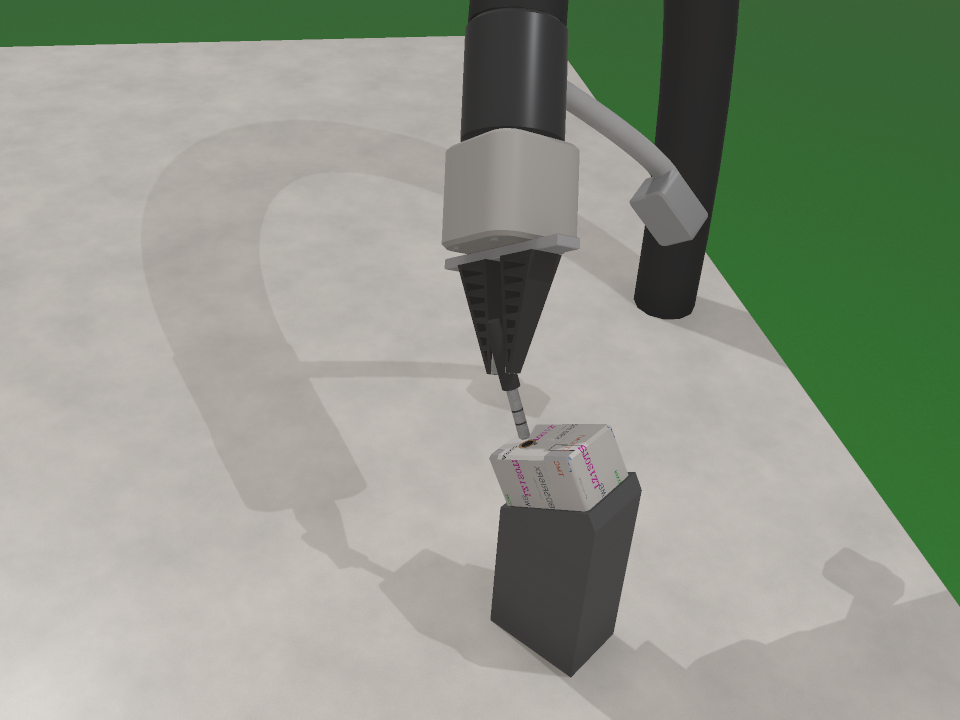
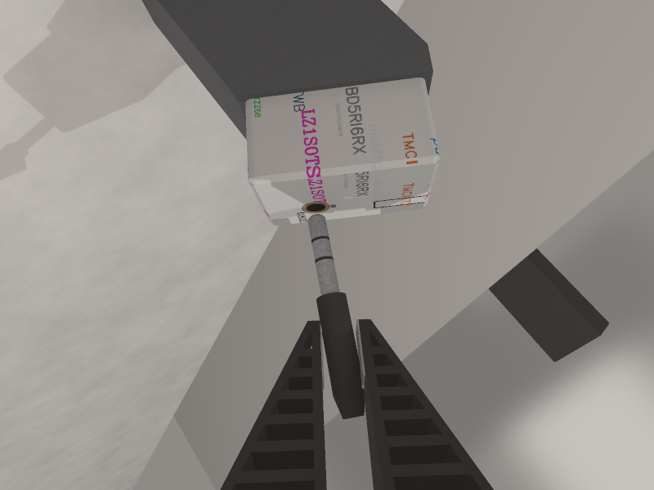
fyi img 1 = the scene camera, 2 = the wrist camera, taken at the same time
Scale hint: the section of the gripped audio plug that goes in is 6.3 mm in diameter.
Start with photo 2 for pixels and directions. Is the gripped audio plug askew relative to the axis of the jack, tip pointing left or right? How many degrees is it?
5° left

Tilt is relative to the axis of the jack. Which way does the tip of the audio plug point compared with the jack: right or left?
Left

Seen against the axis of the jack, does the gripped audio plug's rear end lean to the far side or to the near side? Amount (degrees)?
3° to the near side

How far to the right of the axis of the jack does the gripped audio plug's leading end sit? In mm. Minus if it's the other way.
-0.2

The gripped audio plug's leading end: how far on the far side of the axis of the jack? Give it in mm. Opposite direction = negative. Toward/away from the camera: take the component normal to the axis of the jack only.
0.0
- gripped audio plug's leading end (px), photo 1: x=524, y=437
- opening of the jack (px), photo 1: x=527, y=443
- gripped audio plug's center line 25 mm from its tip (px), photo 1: x=513, y=395
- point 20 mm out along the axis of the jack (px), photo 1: x=514, y=410
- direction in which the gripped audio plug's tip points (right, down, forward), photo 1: [0.25, 0.92, 0.30]
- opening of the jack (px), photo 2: x=315, y=207
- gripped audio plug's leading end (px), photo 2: x=316, y=216
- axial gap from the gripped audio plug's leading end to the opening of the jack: 3.6 mm
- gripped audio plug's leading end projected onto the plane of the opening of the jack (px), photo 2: x=315, y=207
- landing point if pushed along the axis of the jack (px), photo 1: x=527, y=443

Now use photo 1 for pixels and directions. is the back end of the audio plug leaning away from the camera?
no

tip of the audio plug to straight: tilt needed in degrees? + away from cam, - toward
-2°
